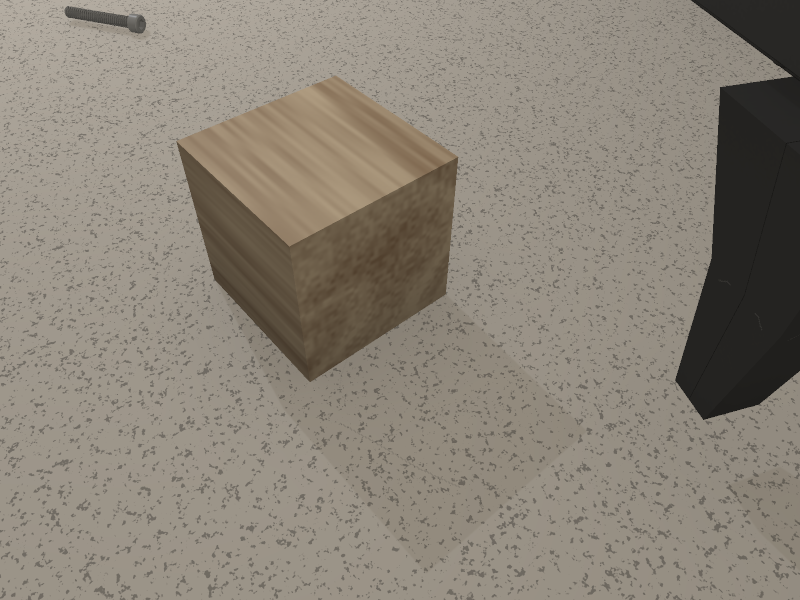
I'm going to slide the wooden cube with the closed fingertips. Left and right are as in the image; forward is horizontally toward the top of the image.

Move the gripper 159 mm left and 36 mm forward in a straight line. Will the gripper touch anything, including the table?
Yes
